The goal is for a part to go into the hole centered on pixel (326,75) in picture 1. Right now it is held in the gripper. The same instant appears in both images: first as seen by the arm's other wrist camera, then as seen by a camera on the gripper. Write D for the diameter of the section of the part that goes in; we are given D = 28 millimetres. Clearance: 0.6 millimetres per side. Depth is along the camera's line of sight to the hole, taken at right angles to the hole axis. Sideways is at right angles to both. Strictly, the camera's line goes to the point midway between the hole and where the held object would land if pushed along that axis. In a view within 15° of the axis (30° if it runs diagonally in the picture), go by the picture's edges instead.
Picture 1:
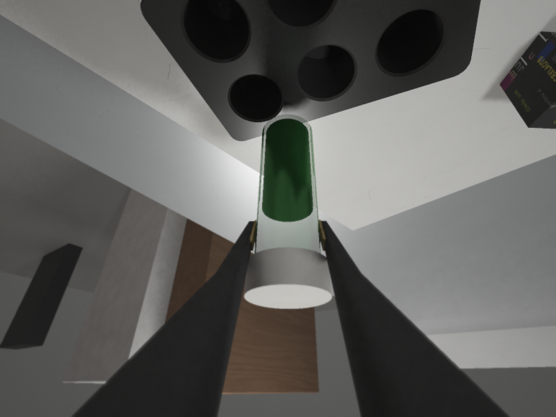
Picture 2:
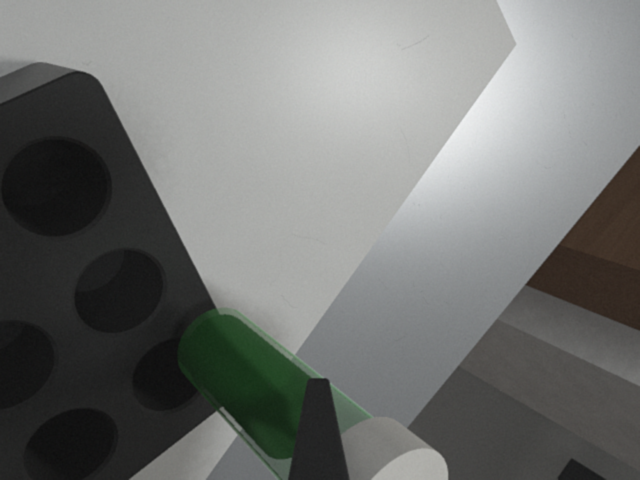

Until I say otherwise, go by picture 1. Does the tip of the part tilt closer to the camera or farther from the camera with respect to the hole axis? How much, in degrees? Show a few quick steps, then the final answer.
If it were straight, the part would be seen about 43° from end-on
It's seen about 42° from end-on
Its tail end leans 43 - 42 = 1° closer to the camera, so its tip points farther from the camera
Answer: farther, 1°
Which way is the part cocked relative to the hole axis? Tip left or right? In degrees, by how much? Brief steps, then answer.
Tip at [287, 133]
50 mm back along its center line: [287, 208]
If it were straight, that would be at [287, 208]
The difference has a component of 0.2 px left
At about 2.14 px/mm, that's 0.2 / 2.14 = 0.1 mm
Its tail end leans asin(0.1 / 50) = 0° that way
Answer: 0°
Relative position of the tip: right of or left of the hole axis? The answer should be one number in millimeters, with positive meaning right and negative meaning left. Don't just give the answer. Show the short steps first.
Tip at [287, 133], hole at [326, 75]
Gap along the axis ≈ 16.1 mm
Pushed straight in, it lands at [287, 114]
Its miss has a component of 41.1 px left
Scale that way ≈ 1.82 px/mm
Offset = 41.1 / 1.82 = 22.6 mm
Answer: -22.6
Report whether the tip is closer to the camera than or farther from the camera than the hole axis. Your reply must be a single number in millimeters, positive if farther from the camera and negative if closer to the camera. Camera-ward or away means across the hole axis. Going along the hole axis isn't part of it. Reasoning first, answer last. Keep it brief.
Picture 1: tip at [287, 133], hole at [326, 75]
Picture 2: tip at [214, 344], hole at [121, 293]
Let g be the gap along the axis, d the offset away from picture 1's camera, and s the offset to the right in picture 1
s ≈ -22.6 mm
In picture 1 it looks 24.8 mm out along the axis: 0.55 g + 0.83 d + 0.11 s = 24.8
In picture 2 it looks 10.6 mm across the axis (right is positive): 0.91 d + 0.42 s = 10.6
Solving: g = 16.3 mm, d = 22.1 mm
Answer: +22.1
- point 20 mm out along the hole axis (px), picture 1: [329, 100]
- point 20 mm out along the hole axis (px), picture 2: [143, 316]
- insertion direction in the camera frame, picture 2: [-0.59, -0.28, 0.75]
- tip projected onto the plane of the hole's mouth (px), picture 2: [194, 325]
